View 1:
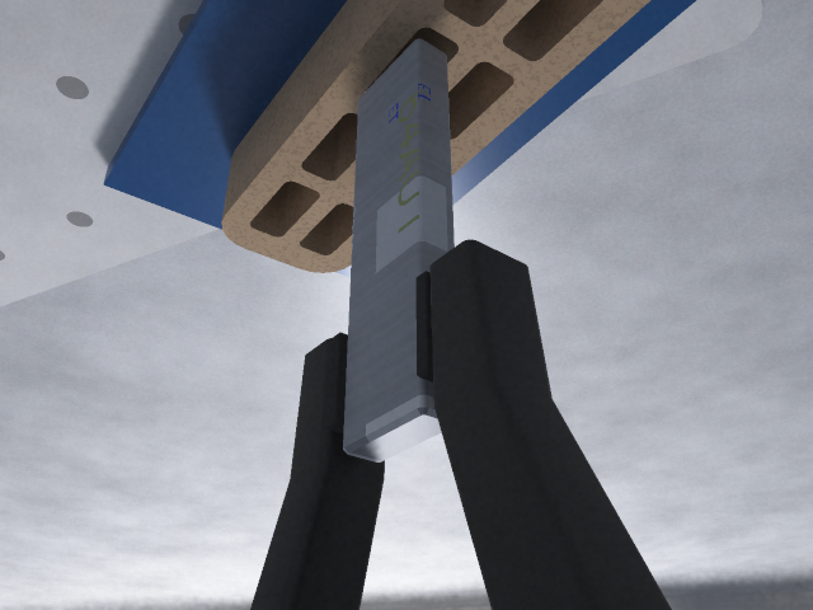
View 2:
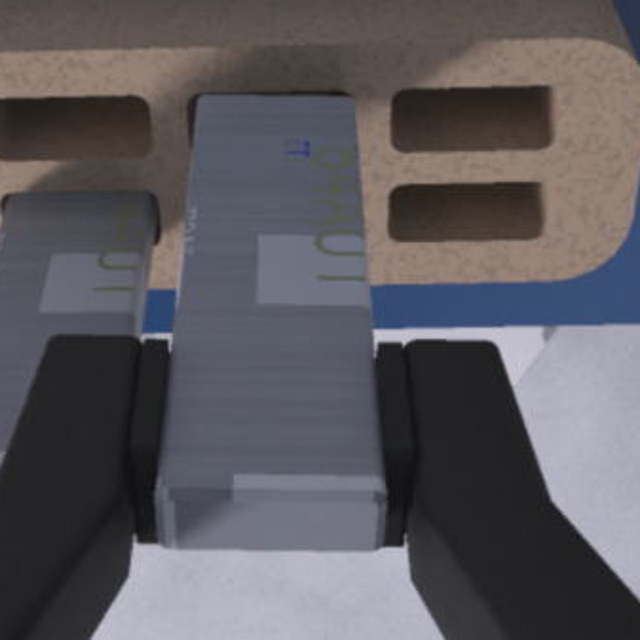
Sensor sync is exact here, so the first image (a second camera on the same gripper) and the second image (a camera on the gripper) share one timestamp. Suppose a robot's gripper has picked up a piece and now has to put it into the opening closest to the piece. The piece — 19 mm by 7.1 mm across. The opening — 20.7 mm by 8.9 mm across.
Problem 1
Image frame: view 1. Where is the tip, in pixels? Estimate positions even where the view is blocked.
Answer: (401, 76)
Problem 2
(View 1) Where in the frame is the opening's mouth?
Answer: (410, 72)
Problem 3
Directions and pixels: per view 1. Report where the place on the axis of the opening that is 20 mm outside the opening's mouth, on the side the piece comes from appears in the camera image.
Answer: (410, 152)
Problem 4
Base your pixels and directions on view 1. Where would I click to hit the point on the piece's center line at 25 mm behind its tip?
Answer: (400, 181)
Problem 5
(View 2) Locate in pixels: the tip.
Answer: (276, 119)
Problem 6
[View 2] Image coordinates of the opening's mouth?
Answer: (270, 124)
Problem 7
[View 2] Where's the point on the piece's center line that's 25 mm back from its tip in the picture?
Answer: (274, 229)
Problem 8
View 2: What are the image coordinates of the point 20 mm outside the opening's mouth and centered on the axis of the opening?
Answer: (269, 208)
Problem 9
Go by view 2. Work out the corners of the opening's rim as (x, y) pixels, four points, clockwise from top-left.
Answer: (185, 93), (354, 89), (353, 154), (190, 157)
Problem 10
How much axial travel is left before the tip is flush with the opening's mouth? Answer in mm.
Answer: 3.4 mm
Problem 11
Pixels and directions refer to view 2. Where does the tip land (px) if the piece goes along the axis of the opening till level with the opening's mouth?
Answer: (276, 106)
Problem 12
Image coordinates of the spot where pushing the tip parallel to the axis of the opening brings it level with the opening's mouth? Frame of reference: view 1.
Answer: (401, 63)
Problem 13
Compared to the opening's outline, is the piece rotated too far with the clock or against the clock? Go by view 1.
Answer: with
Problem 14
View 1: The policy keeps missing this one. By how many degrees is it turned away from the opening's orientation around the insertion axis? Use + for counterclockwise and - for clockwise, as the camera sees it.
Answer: -2°
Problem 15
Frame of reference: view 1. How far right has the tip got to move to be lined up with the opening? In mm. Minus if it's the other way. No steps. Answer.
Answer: 1.6
